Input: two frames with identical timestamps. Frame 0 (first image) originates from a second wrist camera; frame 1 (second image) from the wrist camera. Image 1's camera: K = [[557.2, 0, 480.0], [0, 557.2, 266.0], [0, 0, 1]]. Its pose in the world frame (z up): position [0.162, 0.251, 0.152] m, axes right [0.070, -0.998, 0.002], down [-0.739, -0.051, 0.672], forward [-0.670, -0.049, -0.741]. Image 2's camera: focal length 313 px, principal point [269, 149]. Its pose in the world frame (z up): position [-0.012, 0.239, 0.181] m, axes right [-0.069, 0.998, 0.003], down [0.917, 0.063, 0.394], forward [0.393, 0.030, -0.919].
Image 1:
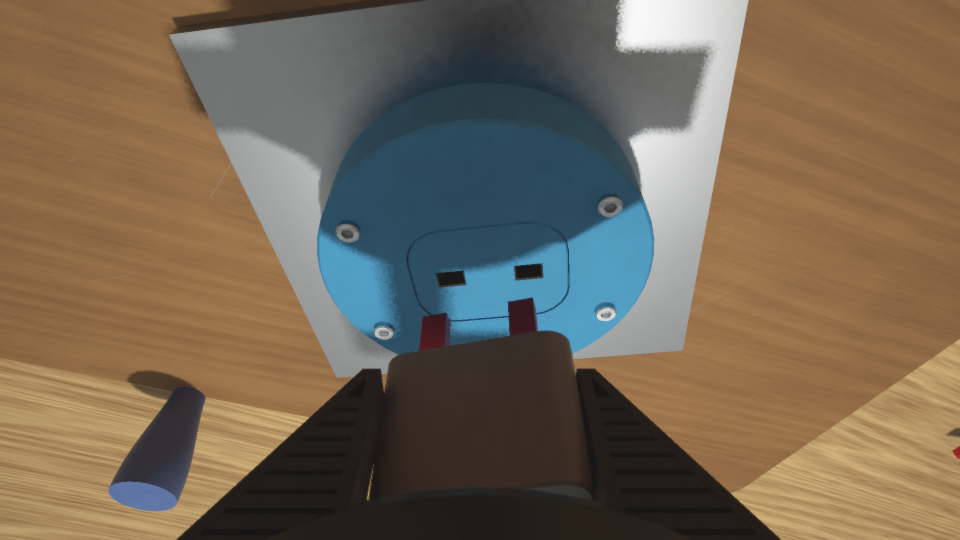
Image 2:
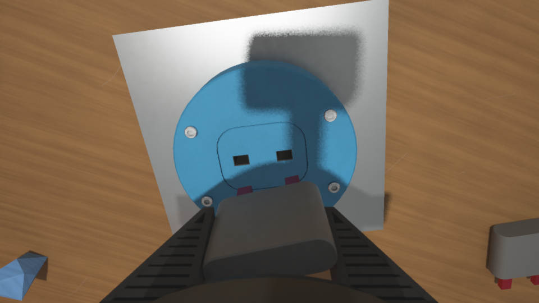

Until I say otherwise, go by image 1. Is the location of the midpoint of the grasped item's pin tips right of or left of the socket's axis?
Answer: left
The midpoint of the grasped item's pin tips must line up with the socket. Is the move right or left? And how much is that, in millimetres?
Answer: right, 3 mm
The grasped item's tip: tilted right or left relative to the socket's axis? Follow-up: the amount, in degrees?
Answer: 0°
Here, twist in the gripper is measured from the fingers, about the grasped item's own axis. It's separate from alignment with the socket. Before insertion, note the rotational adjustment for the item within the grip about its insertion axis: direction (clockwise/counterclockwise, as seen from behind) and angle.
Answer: Clockwise, 14°
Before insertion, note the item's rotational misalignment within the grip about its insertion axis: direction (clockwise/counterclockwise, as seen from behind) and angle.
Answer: Counterclockwise, 14°
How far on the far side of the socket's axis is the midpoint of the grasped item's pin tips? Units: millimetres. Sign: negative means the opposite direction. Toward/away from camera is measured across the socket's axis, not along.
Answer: -5
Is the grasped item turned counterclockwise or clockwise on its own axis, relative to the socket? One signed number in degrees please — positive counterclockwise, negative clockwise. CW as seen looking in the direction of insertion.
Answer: 7
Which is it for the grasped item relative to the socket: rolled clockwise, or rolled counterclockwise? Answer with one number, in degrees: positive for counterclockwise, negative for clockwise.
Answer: 7
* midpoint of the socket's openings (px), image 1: [489, 275]
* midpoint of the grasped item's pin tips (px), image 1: [478, 310]
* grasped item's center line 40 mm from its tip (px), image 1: [478, 458]
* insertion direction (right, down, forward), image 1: [0.00, -0.67, 0.74]
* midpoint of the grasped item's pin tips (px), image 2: [268, 184]
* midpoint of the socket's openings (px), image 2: [262, 157]
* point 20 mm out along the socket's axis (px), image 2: [261, 176]
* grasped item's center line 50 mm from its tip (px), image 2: [268, 264]
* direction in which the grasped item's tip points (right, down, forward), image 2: [0.00, -0.39, 0.92]
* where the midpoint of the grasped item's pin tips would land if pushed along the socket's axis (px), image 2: [268, 166]
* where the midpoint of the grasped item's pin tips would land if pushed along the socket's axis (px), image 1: [478, 262]
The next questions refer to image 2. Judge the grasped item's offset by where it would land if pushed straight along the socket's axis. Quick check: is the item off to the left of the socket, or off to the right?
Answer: It's off to the right.
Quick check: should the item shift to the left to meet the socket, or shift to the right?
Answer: It should shift to the left.
